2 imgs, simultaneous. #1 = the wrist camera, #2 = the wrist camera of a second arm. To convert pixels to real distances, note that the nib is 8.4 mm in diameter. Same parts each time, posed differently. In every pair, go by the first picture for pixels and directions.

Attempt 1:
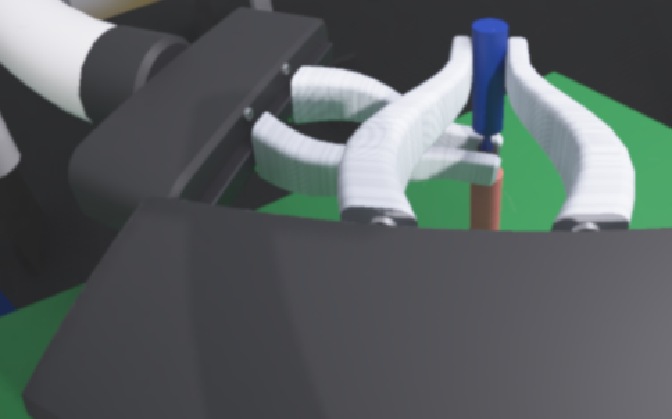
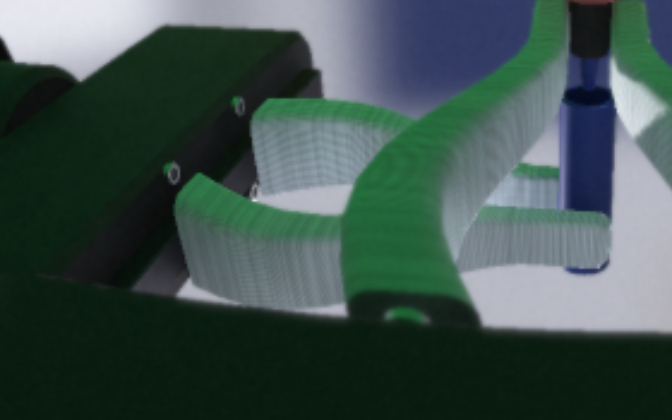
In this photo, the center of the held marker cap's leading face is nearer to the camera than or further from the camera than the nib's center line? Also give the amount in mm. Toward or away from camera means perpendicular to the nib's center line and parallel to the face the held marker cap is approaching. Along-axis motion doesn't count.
0 mm
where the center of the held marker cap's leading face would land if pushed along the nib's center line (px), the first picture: (487, 131)

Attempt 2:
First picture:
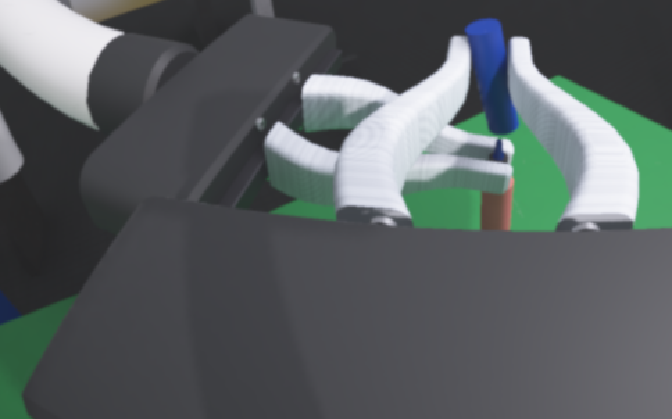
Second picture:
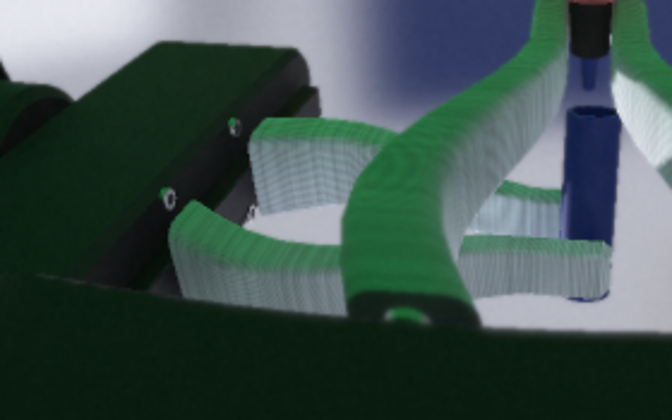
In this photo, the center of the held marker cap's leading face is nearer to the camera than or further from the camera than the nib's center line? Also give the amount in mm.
1 mm further
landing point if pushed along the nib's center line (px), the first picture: (503, 138)
